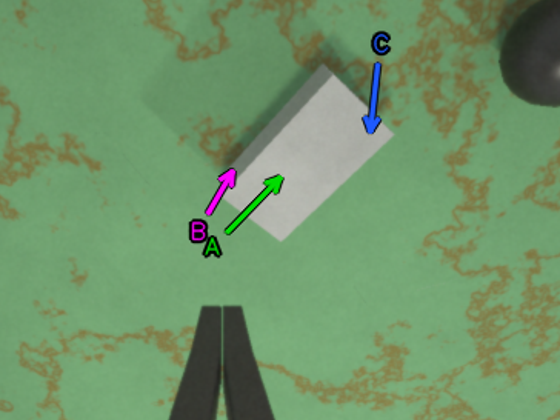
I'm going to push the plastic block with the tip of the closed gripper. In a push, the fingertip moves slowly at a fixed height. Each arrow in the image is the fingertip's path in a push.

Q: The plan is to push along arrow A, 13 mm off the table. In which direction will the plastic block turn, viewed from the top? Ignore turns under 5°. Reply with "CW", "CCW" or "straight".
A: straight
